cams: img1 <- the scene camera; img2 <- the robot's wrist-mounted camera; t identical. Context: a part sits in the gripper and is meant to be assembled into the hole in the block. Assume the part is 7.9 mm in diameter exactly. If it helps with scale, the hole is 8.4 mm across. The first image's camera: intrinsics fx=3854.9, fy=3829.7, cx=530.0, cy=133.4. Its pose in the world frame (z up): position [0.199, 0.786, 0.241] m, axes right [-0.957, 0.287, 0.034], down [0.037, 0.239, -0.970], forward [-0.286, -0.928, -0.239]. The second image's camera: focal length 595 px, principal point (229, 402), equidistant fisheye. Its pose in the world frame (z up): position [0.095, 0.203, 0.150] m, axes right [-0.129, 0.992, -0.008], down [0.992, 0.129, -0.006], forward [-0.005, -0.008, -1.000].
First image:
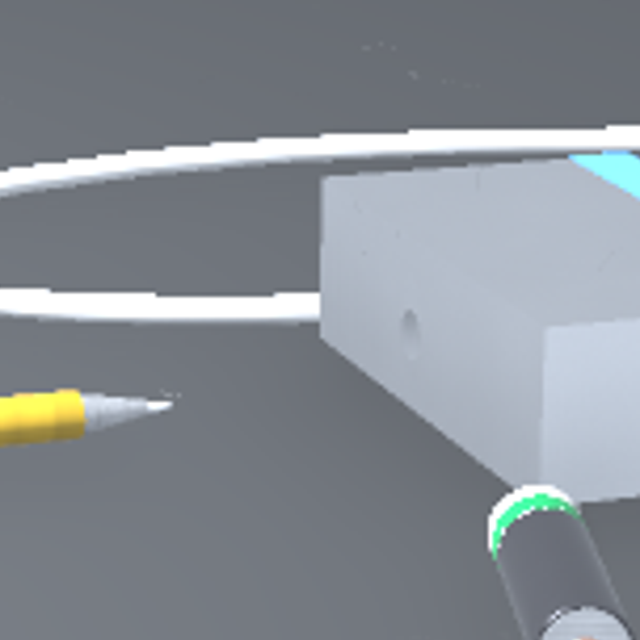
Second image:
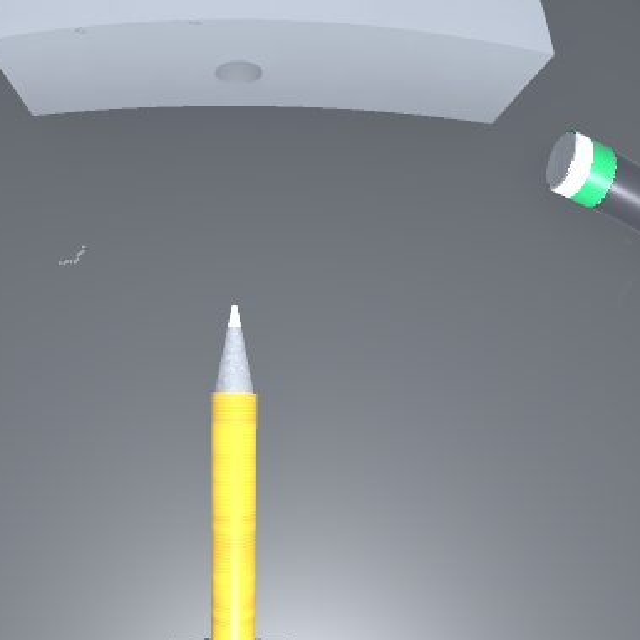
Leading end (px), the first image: (169, 405)
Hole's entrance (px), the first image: (410, 335)
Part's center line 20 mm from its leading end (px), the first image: (50, 417)
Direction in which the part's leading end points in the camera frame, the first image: [0.91, -0.07, 0.40]
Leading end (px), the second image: (234, 305)
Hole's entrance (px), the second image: (238, 73)
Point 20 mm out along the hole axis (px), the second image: (239, 172)
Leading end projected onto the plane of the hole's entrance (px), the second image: (234, 95)
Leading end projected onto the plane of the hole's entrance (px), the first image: (408, 381)

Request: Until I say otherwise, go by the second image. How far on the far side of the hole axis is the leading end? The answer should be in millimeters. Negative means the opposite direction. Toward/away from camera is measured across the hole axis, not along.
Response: 8.3

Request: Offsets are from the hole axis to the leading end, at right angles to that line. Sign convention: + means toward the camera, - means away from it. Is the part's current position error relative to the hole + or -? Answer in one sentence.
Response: The error is -.

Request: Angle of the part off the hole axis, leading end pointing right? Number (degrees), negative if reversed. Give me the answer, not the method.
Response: 0

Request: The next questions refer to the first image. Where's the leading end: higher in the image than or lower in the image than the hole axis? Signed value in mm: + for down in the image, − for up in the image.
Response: 7.6

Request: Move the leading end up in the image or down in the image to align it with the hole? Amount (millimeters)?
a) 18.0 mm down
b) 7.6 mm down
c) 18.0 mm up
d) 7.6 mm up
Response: d
